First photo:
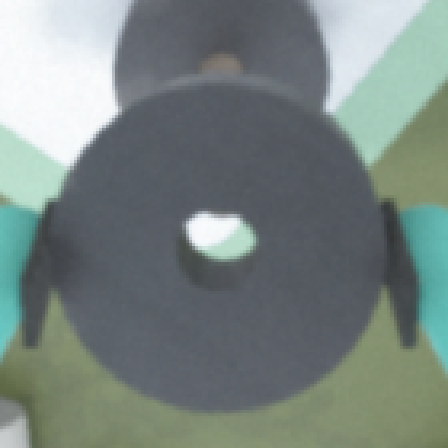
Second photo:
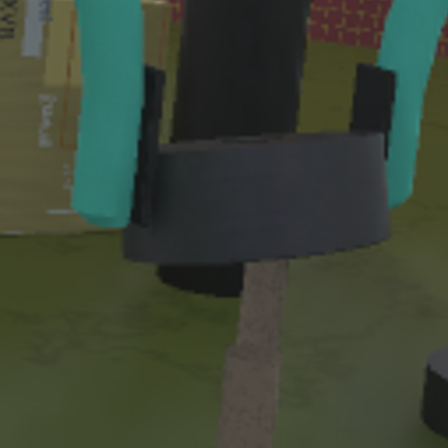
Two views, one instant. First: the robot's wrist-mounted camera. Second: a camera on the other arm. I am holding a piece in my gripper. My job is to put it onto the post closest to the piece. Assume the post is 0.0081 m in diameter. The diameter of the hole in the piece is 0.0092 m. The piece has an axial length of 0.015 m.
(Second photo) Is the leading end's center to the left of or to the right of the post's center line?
left

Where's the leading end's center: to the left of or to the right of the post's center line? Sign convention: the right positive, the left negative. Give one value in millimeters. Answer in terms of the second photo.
-1.2

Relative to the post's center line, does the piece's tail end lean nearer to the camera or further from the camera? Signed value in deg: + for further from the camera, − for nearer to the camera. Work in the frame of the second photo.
8

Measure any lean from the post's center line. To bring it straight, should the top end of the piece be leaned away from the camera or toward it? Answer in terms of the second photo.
Lean it 8 degrees toward the camera.

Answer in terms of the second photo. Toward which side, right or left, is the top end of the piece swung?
left

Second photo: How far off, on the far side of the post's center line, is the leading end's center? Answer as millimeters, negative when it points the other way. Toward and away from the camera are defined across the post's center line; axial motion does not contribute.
2.1

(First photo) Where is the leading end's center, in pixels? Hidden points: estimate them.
x=223, y=223

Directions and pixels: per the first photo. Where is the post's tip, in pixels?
x=221, y=192

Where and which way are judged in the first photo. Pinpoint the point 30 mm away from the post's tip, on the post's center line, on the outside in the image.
x=222, y=296

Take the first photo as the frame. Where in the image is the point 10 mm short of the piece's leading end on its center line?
x=219, y=241

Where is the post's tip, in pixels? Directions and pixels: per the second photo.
x=254, y=352

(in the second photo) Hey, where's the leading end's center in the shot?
x=257, y=246

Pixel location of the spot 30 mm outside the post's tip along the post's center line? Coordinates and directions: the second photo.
x=277, y=150

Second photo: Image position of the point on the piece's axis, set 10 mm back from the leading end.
x=252, y=177

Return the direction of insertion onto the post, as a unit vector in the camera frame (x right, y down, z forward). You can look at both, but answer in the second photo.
[-0.11, 0.99, 0.09]

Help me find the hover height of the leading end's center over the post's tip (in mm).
15.2

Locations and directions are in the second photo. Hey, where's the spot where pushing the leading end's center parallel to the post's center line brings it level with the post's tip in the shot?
x=246, y=347

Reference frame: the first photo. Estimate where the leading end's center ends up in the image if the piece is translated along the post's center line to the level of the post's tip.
x=223, y=176

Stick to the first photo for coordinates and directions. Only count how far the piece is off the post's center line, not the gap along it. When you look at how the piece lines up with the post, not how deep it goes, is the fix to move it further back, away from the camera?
Yes

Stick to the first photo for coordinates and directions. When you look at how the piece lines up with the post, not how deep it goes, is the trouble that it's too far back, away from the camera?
No
